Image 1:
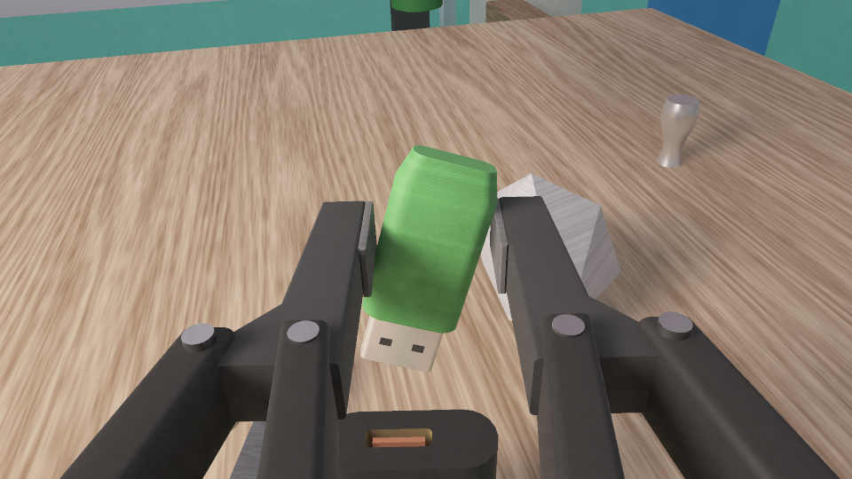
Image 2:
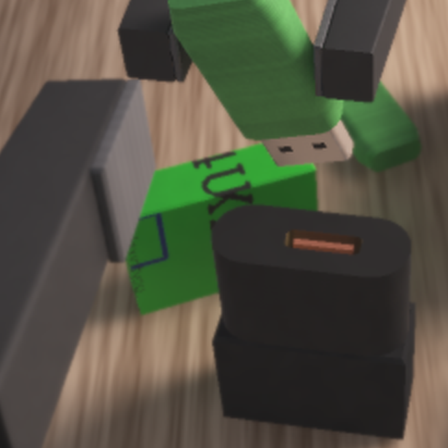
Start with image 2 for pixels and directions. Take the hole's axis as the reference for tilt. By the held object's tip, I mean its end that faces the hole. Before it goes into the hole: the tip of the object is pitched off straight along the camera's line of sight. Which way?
Away from the lens
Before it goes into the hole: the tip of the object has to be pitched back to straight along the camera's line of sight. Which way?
Toward the lens
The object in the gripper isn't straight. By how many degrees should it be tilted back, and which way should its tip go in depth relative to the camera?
7°, tip toward the camera
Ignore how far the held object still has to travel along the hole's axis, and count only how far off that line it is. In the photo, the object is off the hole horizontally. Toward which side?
The left side
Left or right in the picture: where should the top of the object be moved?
Right
